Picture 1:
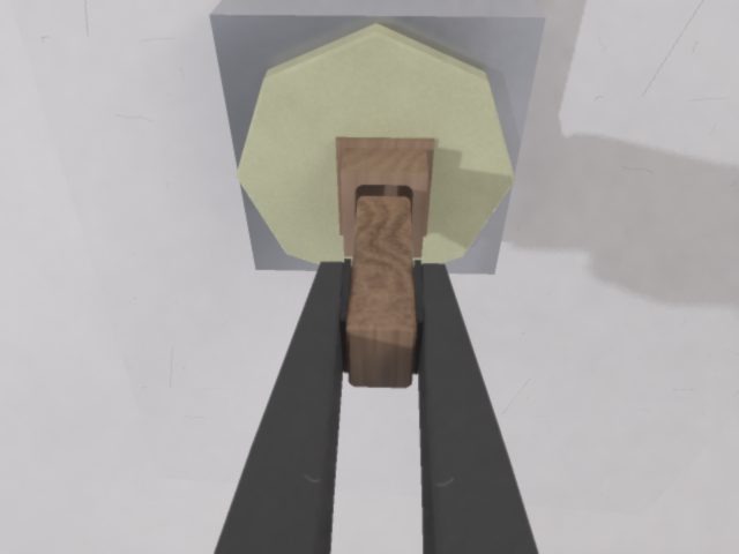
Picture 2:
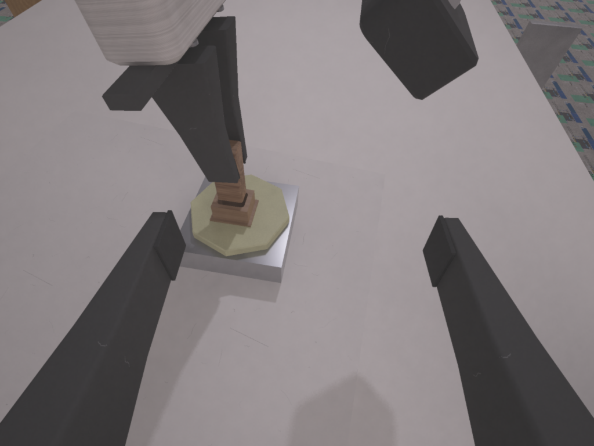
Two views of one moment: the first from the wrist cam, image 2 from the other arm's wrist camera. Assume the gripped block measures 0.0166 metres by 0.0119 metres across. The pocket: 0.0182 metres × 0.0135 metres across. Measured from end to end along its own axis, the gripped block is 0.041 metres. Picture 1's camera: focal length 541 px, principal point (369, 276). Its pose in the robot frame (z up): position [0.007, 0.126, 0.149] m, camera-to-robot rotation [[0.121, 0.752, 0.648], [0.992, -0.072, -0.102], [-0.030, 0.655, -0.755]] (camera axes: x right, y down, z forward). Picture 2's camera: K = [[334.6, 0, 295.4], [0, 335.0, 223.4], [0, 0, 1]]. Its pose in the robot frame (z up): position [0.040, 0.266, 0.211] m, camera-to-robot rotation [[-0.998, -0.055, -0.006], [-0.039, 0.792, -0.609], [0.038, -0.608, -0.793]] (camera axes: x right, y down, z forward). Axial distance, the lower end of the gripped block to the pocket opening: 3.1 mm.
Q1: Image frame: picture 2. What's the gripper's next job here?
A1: It's lined up and straight, so guide it straight in.
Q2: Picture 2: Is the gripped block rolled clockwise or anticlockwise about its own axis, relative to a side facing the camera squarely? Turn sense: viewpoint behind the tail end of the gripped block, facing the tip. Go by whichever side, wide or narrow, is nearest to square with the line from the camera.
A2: clockwise
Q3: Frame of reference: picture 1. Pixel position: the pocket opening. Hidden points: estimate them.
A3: (383, 217)
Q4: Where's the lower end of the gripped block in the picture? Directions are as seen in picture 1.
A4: (383, 225)
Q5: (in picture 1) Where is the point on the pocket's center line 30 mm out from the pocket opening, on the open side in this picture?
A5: (381, 304)
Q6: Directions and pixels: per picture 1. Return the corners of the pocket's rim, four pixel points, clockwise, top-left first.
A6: (354, 184), (413, 185), (409, 248), (355, 247)
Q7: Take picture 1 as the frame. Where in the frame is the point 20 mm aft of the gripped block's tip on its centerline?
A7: (382, 281)
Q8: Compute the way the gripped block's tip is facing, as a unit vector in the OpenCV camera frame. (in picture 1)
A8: [0.03, -0.65, 0.76]
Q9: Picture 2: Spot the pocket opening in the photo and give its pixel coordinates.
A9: (232, 198)
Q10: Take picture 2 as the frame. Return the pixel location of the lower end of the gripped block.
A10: (232, 195)
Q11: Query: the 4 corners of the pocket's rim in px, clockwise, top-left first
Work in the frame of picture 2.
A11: (222, 189), (248, 192), (243, 207), (216, 203)
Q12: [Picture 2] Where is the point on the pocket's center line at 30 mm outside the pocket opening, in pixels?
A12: (227, 164)
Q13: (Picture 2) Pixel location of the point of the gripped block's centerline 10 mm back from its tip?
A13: (230, 184)
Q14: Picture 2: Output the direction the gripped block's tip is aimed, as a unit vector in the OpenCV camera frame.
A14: [-0.04, 0.61, 0.79]
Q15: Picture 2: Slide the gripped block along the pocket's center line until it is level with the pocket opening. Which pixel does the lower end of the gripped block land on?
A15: (232, 198)
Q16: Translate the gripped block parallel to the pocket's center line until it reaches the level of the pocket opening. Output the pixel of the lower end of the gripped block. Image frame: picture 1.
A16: (383, 217)
